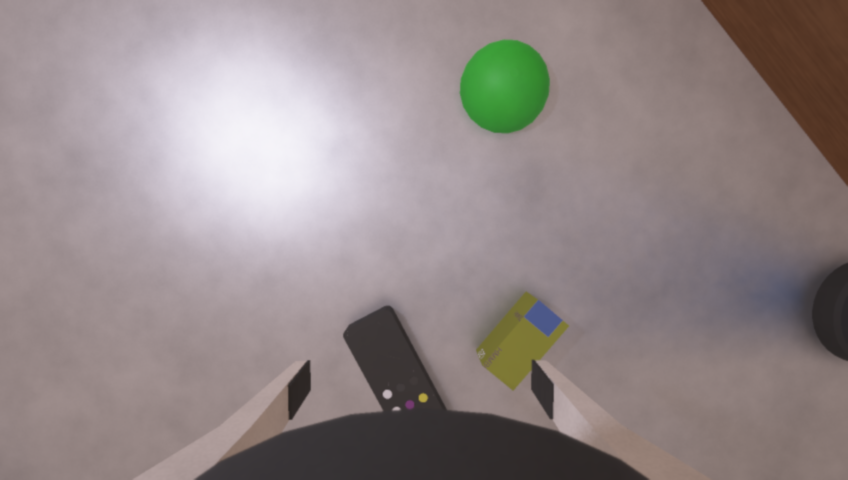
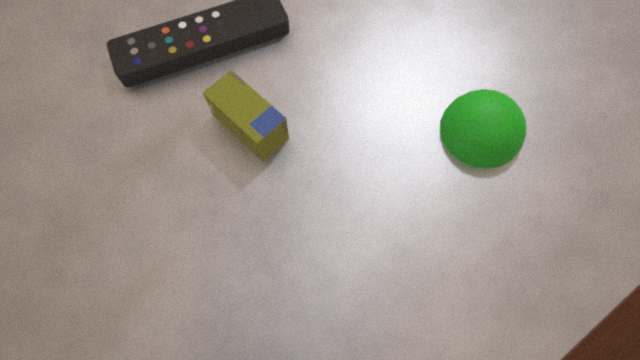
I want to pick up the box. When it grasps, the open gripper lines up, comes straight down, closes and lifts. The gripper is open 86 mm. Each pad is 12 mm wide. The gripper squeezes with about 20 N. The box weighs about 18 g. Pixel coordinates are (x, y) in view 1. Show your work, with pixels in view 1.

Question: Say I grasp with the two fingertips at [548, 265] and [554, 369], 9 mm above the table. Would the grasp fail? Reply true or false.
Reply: Way in: clear.
The fingers overlap it by 26 mm from their tips.
They meet a corner or a slope.
That's too steep for friction to hold.
Answer: true
